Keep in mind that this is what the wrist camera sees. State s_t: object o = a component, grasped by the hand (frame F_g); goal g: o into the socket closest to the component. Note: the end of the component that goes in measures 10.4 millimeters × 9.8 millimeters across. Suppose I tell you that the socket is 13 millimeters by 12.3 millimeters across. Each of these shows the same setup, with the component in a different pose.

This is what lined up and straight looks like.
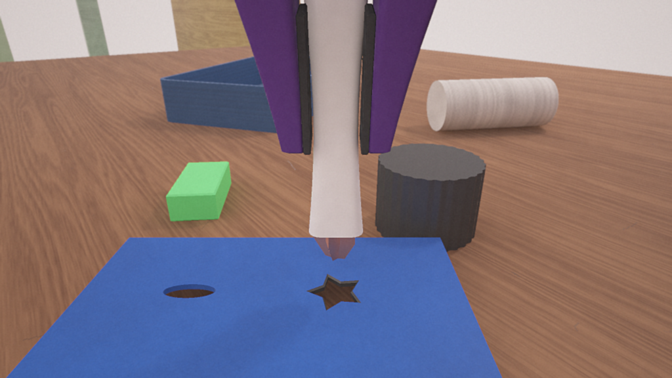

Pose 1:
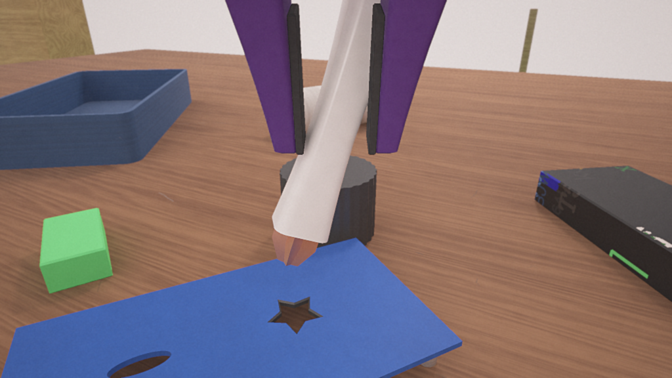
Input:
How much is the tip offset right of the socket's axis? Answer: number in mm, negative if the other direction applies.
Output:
-1.0
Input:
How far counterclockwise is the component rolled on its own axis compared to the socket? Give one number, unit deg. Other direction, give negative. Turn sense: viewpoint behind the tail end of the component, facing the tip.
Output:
-15
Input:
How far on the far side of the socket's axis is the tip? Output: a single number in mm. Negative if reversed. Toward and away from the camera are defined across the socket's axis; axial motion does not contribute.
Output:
-5.1
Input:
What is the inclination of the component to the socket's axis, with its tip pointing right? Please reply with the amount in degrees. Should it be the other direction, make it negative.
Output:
-20
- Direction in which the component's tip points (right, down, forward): [-0.32, 0.92, 0.23]
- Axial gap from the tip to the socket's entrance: 19.8 mm

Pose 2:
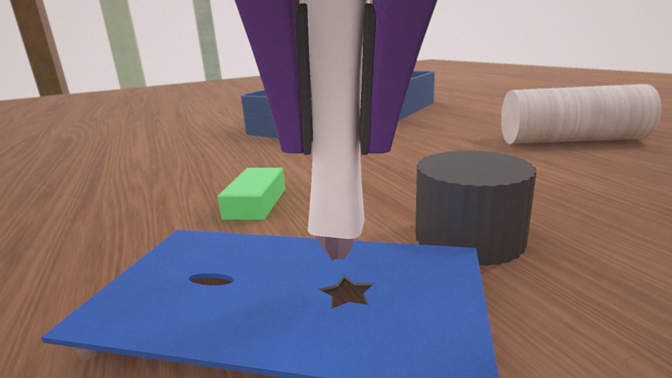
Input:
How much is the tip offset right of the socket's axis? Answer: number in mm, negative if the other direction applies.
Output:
-2.1
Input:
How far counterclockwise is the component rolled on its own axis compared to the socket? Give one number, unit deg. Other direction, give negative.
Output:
2
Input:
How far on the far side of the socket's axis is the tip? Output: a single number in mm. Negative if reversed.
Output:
1.8
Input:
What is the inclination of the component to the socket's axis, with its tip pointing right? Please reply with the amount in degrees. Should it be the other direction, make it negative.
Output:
-3
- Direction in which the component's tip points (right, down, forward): [0.00, 0.91, 0.42]
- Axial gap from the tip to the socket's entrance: 9.5 mm
